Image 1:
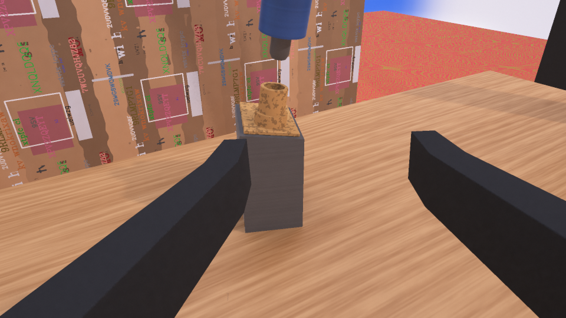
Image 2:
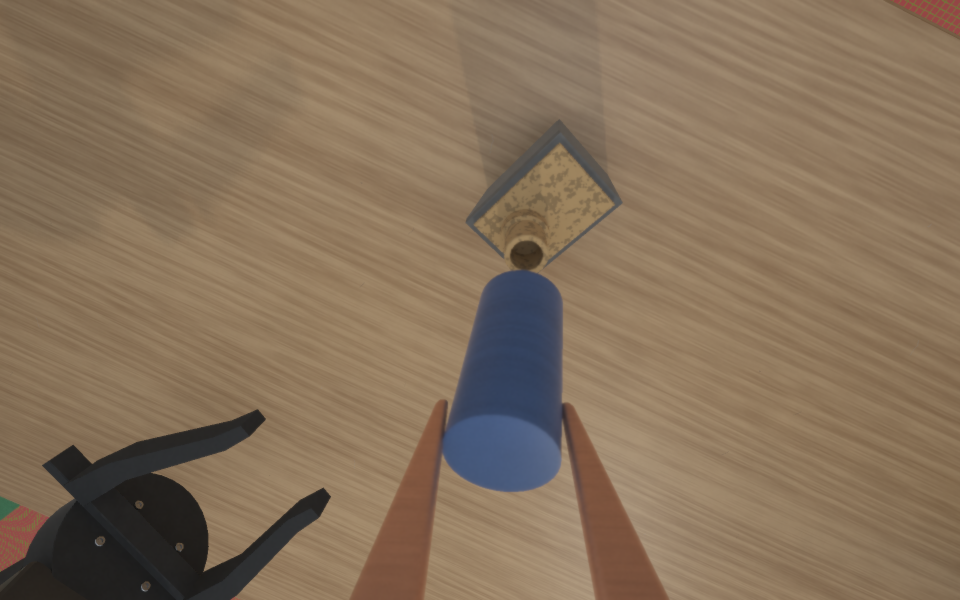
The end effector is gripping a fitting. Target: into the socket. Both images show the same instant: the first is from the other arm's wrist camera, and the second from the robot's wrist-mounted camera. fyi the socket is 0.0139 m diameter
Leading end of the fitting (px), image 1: (278, 57)
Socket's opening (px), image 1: (274, 86)
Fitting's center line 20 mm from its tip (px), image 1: (283, 26)
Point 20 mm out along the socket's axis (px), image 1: (278, 56)
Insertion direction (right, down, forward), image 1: [-0.13, 0.88, 0.46]
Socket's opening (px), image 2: (526, 255)
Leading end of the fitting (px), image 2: (524, 280)
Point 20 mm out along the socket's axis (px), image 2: (527, 277)
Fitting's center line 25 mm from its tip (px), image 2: (519, 318)
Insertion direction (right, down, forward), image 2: [0.05, -0.50, 0.86]
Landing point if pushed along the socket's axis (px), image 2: (523, 258)
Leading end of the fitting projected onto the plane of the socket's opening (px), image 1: (275, 87)
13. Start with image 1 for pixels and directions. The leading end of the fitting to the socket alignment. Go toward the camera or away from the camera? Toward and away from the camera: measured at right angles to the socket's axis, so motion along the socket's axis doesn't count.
Away
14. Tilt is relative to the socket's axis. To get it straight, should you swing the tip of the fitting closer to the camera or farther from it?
closer
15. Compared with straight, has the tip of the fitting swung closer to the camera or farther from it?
farther
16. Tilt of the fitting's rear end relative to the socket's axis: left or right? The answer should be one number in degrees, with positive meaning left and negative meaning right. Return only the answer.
-1
